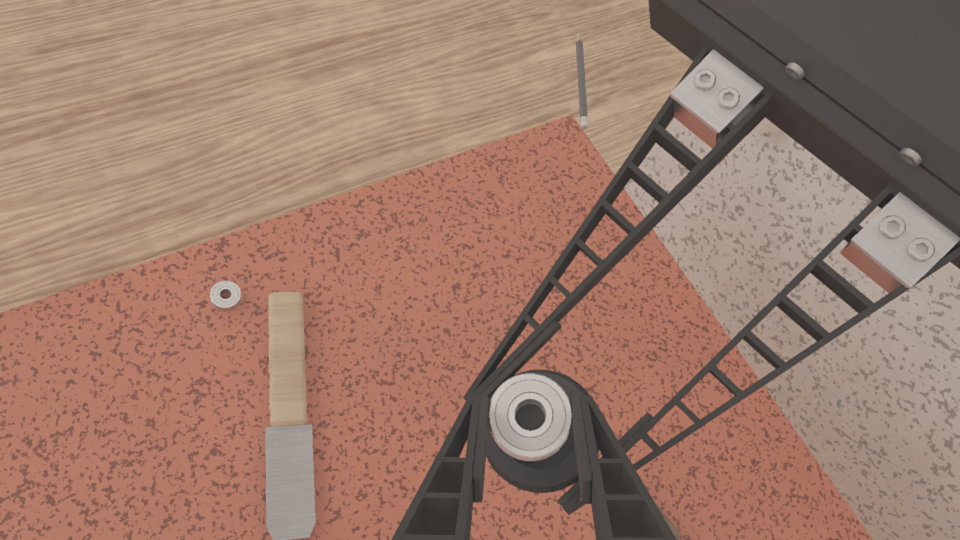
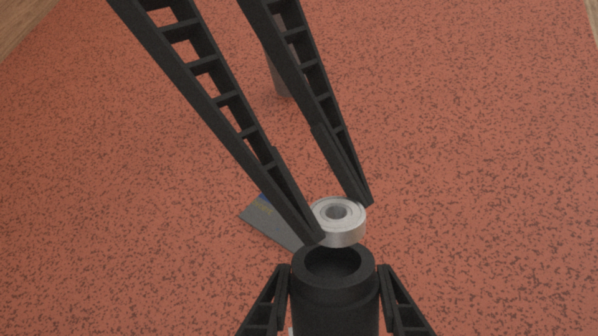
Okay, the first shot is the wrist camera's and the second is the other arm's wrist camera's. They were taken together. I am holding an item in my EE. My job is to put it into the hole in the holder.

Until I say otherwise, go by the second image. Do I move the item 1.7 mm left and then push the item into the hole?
No. Tilt the item's tail end 6.9° away from the camera, pivoting on its leading end. Then make that move, and guide it straight in.
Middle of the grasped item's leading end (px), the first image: (530, 419)
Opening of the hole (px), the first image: (538, 428)
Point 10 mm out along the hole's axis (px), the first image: (535, 425)
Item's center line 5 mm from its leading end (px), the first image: (530, 415)
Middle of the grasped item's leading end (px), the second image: (336, 228)
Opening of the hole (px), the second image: (332, 260)
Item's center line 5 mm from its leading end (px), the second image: (336, 216)
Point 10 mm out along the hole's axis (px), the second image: (331, 235)
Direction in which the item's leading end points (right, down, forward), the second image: [0.06, 0.85, 0.53]
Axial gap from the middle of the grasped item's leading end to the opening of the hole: 12.9 mm
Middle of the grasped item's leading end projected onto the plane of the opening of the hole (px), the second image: (337, 260)
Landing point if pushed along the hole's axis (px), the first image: (533, 423)
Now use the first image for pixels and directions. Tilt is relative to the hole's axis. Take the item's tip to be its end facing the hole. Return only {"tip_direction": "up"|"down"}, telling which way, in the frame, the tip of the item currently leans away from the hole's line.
{"tip_direction": "down"}
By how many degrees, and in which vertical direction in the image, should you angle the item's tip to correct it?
5.3° up
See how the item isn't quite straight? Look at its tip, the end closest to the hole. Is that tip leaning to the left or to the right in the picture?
Left
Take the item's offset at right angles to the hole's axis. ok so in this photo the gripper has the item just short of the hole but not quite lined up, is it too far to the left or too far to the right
too far to the left
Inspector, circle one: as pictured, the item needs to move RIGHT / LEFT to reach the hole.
Right
